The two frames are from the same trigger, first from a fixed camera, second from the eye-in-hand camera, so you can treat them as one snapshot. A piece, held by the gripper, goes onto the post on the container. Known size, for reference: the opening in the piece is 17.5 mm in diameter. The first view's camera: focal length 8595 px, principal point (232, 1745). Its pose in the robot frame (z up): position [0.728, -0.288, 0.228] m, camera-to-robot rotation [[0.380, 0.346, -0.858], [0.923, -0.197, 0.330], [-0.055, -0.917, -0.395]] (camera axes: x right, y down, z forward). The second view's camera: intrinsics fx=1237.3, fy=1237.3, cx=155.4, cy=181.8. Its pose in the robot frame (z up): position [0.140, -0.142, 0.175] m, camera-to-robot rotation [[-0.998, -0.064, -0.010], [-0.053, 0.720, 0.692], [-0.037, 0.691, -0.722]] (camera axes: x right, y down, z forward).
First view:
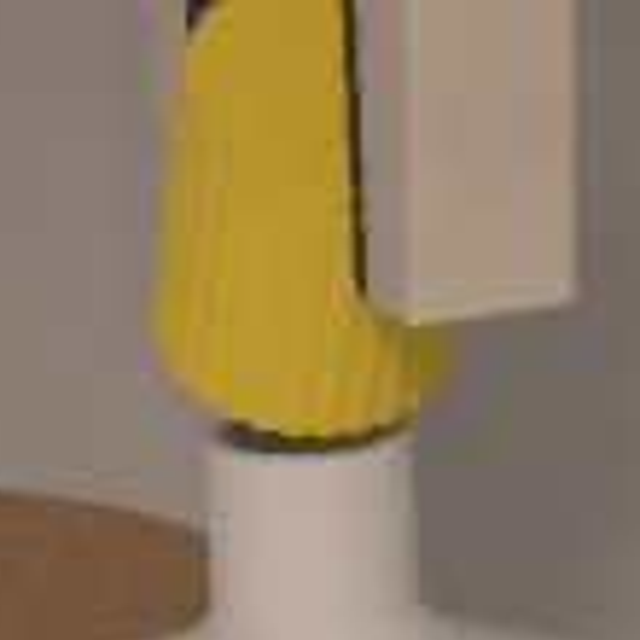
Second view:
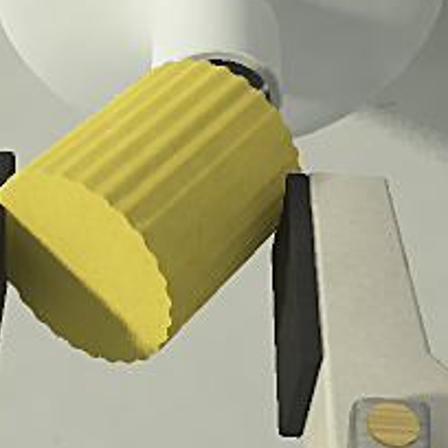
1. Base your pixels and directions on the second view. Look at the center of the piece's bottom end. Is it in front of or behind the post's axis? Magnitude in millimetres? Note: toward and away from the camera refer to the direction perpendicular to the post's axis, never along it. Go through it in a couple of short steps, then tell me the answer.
The second view: leading end at (213, 149), post at (216, 102)
The first view: leading end at (302, 323), post at (306, 431)
Let g be the gap along the axis, d the offset away from the second view's camera, and s the offset to the right in the second view
s ≈ -0.3 mm
In the second view it looks 5.4 mm out along the axis: 0.64 g + 0.77 d = 5.4
In the first view it looks 8.1 mm out along the axis: 0.97 g + 0.11 d + 0.22 s = 8.1
Solving: g = 8.4 mm, d = 0.0 mm
Final answer: 0.0 mm

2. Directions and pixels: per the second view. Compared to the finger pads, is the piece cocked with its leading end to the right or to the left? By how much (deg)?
33° right

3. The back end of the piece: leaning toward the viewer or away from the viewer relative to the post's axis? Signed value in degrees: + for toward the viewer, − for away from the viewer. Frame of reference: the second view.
+7

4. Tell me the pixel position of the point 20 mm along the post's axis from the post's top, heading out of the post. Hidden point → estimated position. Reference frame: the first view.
(293, 172)

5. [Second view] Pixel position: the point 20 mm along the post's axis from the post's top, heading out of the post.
(215, 220)

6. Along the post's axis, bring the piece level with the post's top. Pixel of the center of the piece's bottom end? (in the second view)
(213, 102)

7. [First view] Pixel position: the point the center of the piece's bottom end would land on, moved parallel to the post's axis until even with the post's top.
(308, 431)
